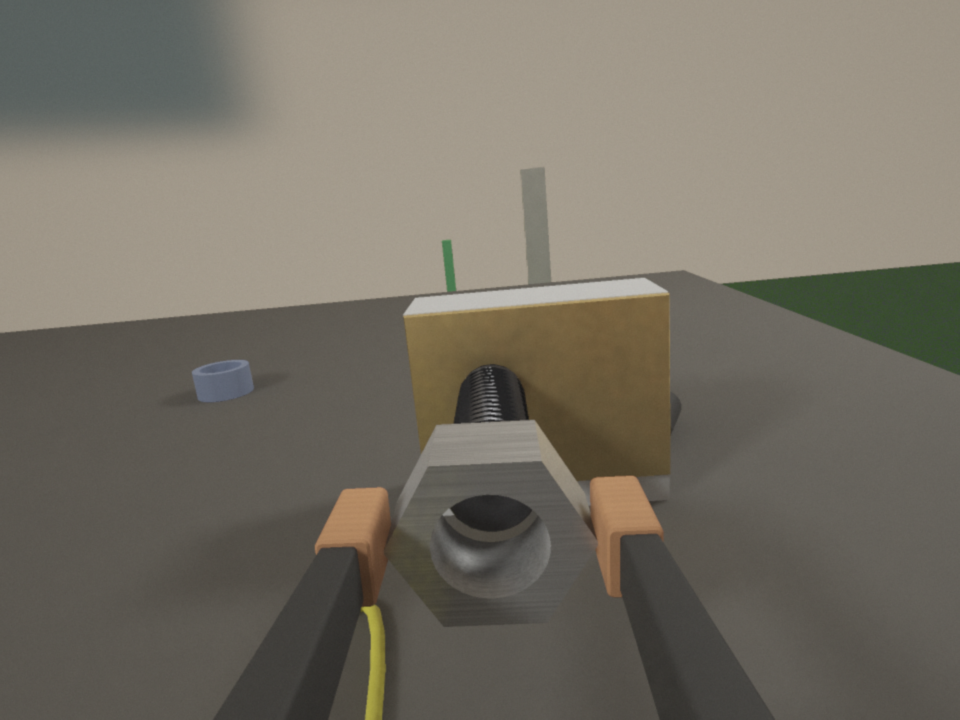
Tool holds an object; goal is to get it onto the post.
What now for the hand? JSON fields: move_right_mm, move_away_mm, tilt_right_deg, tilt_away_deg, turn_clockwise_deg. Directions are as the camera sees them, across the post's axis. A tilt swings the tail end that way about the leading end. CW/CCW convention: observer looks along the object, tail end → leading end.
{"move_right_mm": 0.3, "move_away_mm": 1.1, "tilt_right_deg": 0, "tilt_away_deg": -2, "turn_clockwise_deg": 0}
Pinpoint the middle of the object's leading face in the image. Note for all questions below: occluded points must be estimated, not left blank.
[490, 496]
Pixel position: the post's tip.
[491, 491]
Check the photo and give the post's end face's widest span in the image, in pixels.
89
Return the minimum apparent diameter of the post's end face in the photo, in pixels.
80
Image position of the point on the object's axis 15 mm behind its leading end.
[490, 533]
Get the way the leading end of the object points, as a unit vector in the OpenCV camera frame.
[0.02, -0.31, 0.95]
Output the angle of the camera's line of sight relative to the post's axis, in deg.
28
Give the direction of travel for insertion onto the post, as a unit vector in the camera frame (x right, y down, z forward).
[0.02, -0.28, 0.96]
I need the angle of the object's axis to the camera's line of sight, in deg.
30
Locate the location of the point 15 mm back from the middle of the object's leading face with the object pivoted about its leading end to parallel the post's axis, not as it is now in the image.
[489, 530]
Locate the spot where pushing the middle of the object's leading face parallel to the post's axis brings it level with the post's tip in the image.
[490, 487]
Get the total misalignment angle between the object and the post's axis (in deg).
2
